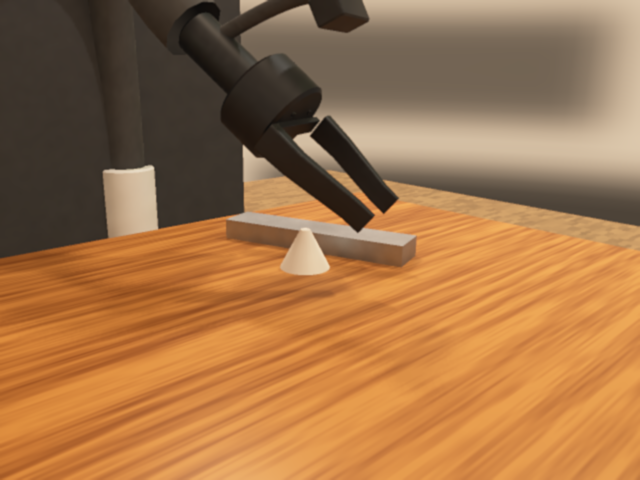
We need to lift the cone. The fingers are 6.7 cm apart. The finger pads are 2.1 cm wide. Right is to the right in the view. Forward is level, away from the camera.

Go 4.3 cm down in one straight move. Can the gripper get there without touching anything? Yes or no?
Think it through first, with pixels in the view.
Path of the gripper's tip: (379, 214) to (377, 261)
Height above the table: 5.5 cm to 1.2 cm
After 2.7 cm, a finger hits the solid steel bar at (382, 241).
Answer: No
